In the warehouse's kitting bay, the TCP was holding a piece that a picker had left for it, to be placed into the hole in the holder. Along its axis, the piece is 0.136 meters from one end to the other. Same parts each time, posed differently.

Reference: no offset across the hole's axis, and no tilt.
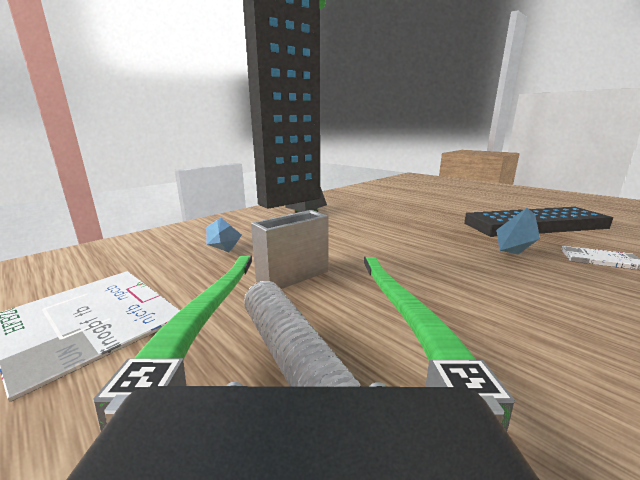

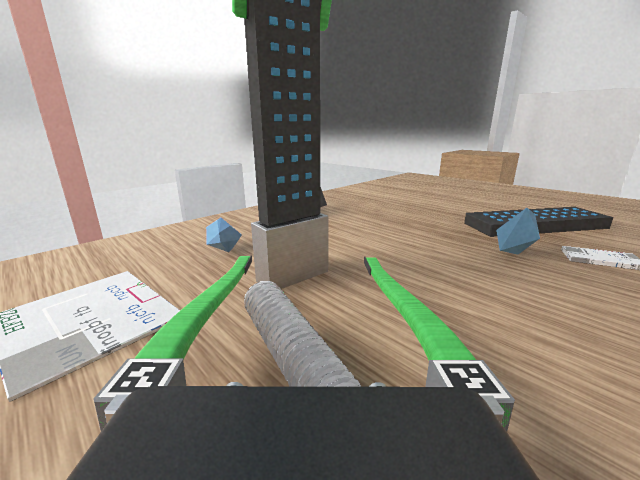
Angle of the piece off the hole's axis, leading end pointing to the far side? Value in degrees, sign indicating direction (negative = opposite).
0
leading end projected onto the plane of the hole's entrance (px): x=290, y=218
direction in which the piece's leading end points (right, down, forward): [0.01, 0.94, 0.35]
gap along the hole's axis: 0.02 cm

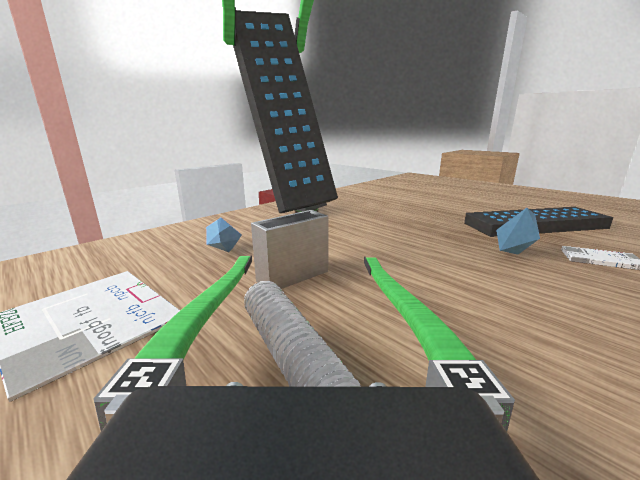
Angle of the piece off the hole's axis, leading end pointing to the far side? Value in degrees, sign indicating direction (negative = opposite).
-19
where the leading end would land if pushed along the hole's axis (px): x=309, y=214
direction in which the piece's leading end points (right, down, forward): [0.26, 0.96, 0.03]
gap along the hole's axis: 0.63 cm

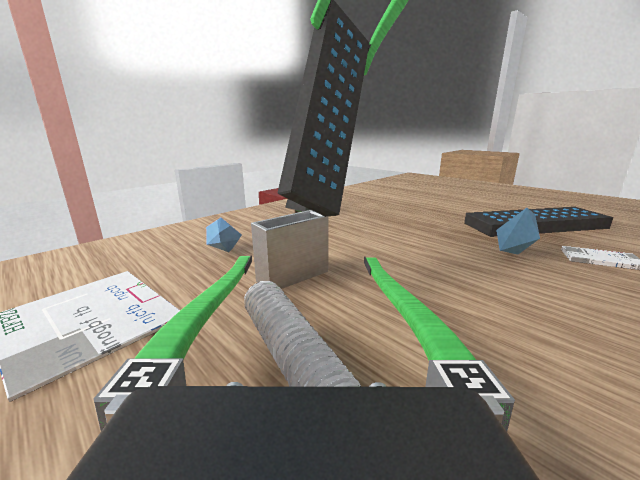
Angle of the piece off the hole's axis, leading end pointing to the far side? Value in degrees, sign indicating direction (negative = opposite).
-32
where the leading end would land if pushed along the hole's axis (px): x=309, y=227
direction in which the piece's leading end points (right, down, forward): [-0.18, 0.96, -0.21]
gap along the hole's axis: 1.41 cm

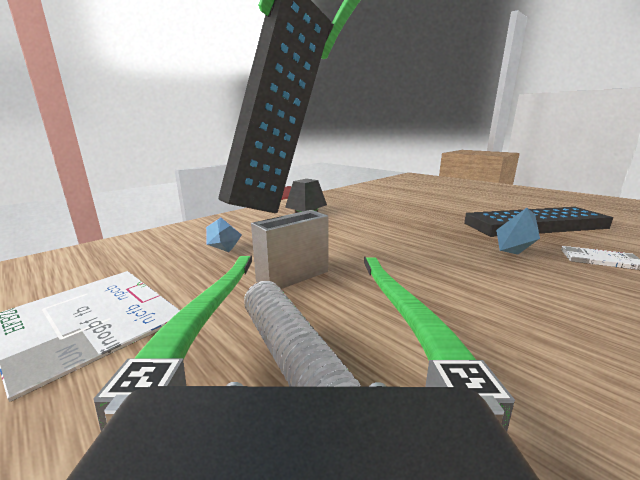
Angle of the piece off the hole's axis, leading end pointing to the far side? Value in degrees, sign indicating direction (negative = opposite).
-10
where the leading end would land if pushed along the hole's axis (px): x=250, y=218
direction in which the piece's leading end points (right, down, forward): [-0.28, 0.95, 0.12]
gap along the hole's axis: 0.78 cm
